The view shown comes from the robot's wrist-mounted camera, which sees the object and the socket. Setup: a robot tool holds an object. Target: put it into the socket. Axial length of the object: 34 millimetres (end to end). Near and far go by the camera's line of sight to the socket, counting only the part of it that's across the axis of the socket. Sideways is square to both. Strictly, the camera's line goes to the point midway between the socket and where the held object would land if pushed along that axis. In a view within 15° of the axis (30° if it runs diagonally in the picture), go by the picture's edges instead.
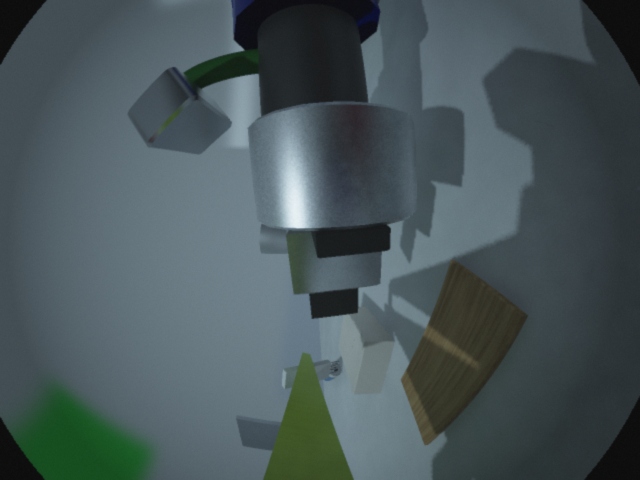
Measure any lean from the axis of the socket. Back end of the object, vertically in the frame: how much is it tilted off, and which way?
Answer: 14°, down
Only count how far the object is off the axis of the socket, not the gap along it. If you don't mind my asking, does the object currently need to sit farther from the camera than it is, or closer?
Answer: farther
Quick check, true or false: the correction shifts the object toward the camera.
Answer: False
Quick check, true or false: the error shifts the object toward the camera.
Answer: True
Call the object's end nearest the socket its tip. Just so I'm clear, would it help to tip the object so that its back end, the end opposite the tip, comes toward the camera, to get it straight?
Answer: No
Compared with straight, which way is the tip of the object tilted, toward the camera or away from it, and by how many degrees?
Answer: Away from the camera, 26°
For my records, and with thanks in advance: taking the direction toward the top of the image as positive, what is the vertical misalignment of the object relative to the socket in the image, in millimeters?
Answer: -15 mm
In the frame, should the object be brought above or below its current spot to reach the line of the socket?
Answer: Above
